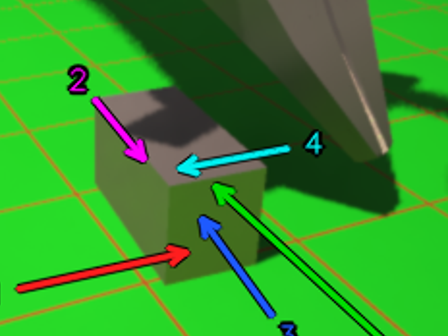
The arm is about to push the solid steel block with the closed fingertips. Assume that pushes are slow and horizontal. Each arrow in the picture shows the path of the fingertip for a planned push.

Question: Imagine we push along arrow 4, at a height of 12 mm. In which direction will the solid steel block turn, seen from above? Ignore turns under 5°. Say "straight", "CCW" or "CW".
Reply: CCW
